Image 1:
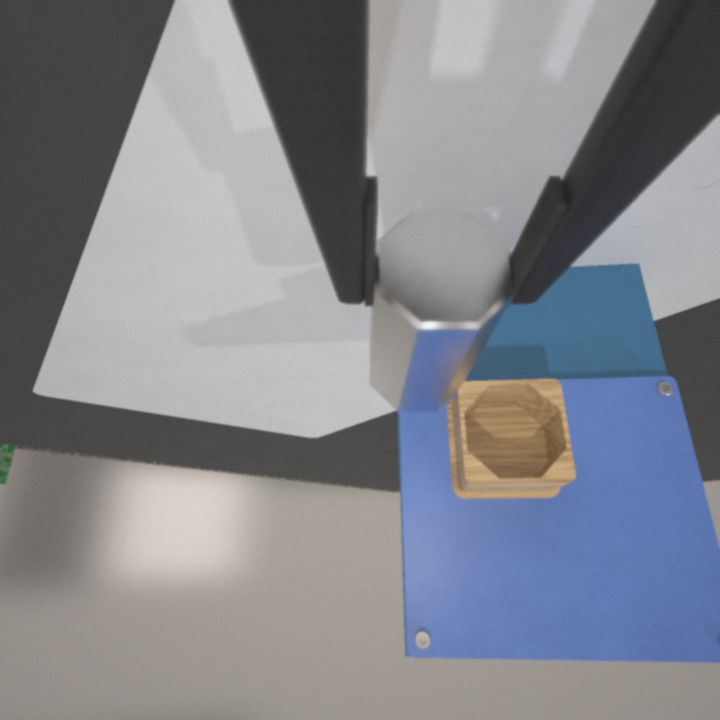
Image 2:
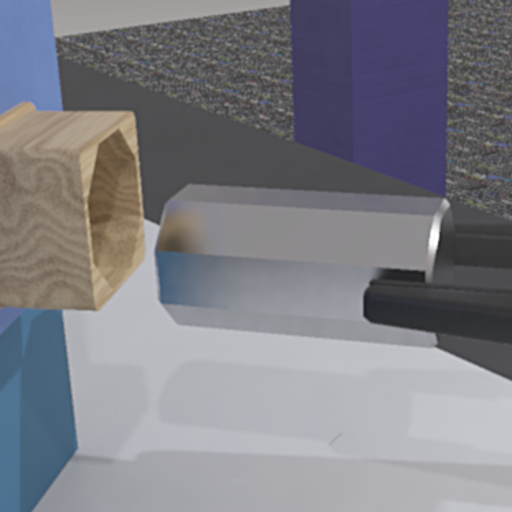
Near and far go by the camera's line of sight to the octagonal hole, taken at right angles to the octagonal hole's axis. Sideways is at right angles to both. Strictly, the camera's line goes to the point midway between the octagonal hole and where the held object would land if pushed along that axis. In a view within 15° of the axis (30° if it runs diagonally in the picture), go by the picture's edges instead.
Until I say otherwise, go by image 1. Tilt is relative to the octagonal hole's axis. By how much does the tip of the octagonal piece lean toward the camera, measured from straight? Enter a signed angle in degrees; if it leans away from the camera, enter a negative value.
2°
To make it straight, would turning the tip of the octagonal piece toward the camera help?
No
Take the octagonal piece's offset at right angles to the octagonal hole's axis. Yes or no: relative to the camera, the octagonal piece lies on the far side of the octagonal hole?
Yes
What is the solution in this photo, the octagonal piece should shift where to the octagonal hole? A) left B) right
B
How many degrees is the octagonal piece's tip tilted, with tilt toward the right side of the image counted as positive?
-5°
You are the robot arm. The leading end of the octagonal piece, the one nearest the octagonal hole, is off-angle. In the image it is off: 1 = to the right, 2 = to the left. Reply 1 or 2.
2
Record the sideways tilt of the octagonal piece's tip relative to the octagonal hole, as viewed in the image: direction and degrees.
Left, 5°
